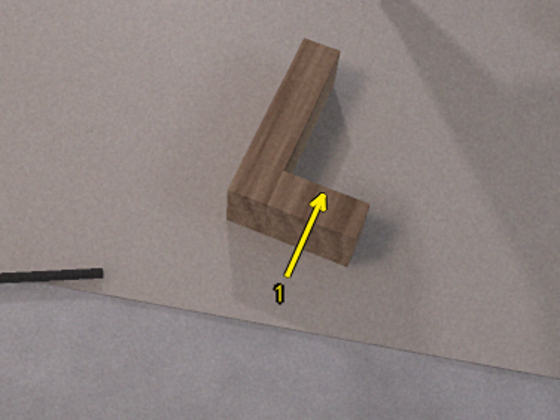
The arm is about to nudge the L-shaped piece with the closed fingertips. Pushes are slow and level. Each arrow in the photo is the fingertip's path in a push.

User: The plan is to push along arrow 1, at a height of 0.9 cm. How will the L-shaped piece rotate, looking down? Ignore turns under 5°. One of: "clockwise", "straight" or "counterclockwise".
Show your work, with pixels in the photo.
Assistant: The push goes from (287, 275) to (322, 195).
In the photo, it goes mostly up.
The center of mass is at (293, 159). Projected to the push's height, it's at (292, 165).
The push's line passes right of the center of mass.
Pushing up, right of the center of mass, turns it counterclockwise.
Answer: counterclockwise
